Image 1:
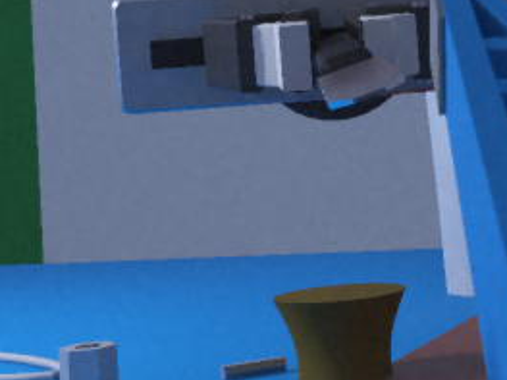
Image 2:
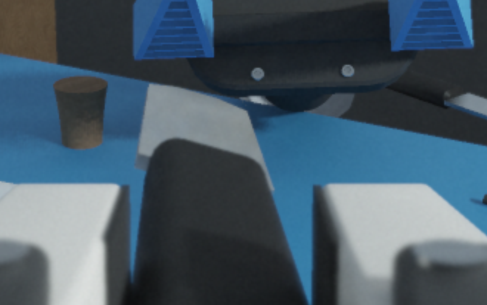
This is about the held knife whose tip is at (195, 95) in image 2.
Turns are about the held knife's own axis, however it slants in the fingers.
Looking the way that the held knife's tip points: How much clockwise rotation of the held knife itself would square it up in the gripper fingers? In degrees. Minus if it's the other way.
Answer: -16
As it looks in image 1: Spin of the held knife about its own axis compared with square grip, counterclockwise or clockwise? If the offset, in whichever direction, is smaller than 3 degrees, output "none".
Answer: Counterclockwise
